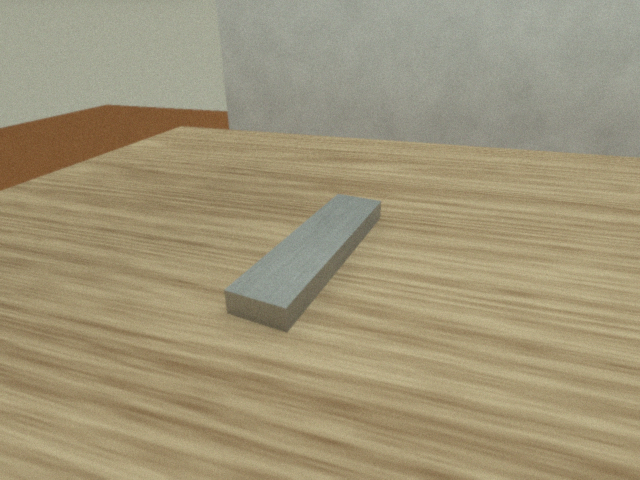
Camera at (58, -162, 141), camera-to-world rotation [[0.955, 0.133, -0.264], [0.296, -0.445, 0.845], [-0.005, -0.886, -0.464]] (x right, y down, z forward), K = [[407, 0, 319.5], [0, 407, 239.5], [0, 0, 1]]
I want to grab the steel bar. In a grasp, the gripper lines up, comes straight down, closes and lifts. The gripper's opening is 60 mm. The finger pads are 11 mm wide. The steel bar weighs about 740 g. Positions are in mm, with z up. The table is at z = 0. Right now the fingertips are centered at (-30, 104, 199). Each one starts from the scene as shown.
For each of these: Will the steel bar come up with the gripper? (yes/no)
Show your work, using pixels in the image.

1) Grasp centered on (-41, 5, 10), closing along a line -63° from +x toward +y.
Open fingertips: (240, 263) and (241, 324)
Their height above the table: 10 mm
Way in: clear.
The fingers overlap it by 6 mm from their tips.
They meet a corner or a slope.
That's too steep for friction to hold.
Answer: no

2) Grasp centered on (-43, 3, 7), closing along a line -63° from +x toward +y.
Open fingertips: (237, 268) and (236, 331)
Their height above the table: 7 mm
Way in: clear.
The fingers overlap it by 9 mm from their tips.
They meet a corner or a slope.
That's too steep for friction to hold.
Answer: no

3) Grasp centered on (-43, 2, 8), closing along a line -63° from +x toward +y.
Open fingertips: (236, 268) and (235, 330)
Their height above the table: 8 mm
Way in: clear.
The fingers overlap it by 8 mm from their tips.
They meet a corner or a slope.
That's too steep for friction to hold.
Answer: no
